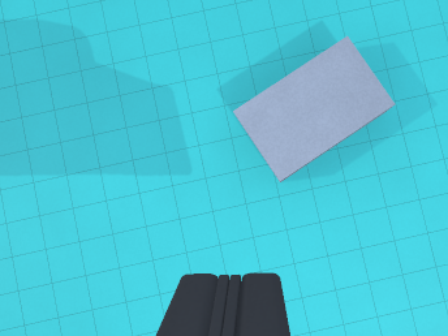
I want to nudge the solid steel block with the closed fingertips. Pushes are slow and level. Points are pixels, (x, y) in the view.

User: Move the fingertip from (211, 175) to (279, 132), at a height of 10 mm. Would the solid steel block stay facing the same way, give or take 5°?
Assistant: Yes.
